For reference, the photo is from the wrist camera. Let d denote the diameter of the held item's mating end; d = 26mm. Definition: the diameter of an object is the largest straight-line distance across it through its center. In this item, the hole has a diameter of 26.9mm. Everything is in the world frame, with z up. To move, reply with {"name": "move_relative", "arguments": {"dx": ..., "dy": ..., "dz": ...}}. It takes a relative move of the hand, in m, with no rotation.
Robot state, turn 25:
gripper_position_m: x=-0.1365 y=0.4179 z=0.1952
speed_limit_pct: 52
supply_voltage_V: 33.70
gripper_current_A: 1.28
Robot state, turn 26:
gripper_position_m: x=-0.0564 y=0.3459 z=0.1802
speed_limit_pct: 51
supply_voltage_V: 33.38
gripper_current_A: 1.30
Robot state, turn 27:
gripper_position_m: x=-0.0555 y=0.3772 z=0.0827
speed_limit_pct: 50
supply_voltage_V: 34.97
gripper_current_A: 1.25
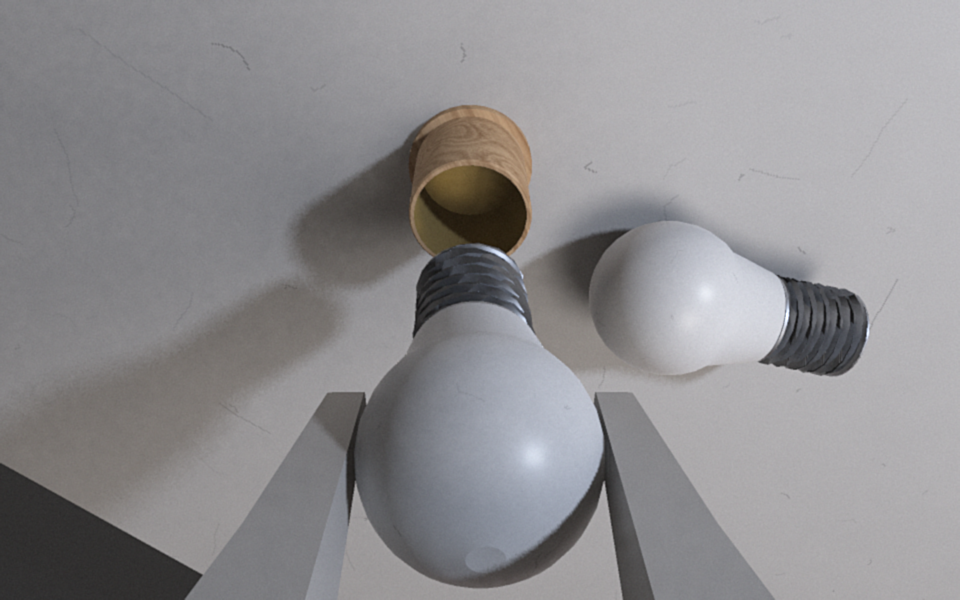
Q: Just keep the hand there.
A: {"name": "move_relative", "arguments": {"dx": 0.0000, "dy": 0.0000, "dz": 0.0000}}
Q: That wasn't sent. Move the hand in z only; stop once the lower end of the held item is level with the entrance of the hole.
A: {"name": "move_relative", "arguments": {"dx": 0.0000, "dy": 0.0000, "dz": -0.0116}}
